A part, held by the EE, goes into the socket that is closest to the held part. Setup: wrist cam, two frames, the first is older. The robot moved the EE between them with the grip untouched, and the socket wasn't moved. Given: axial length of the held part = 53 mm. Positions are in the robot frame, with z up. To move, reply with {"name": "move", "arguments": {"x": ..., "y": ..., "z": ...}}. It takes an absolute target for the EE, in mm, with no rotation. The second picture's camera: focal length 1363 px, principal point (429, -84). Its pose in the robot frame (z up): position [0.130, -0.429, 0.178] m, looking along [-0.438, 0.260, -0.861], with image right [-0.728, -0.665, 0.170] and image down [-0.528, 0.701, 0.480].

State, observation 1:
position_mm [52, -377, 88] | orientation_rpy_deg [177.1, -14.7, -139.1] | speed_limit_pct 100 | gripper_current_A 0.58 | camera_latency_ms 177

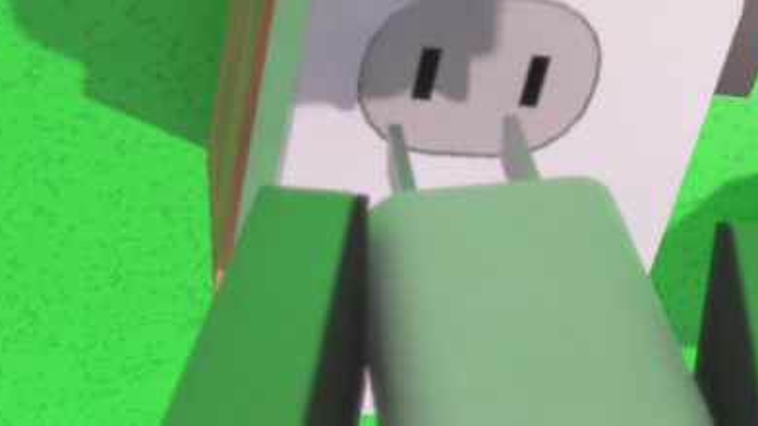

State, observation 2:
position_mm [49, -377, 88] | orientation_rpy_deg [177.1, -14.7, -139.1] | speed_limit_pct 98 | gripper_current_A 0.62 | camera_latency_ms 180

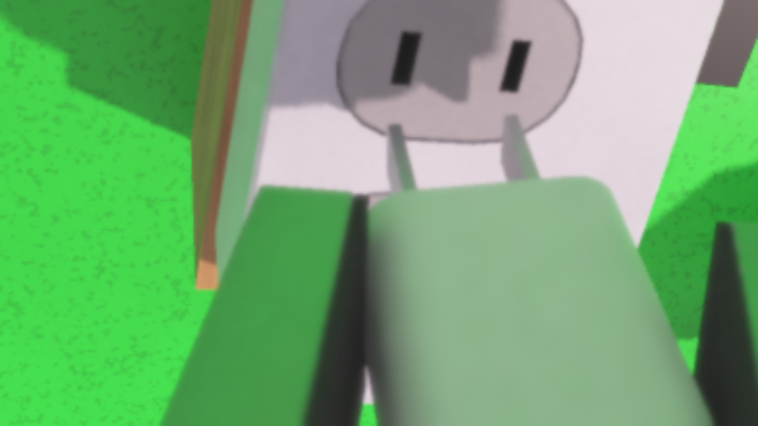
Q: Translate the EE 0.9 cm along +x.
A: {"name": "move", "arguments": {"x": 58, "y": -377, "z": 88}}
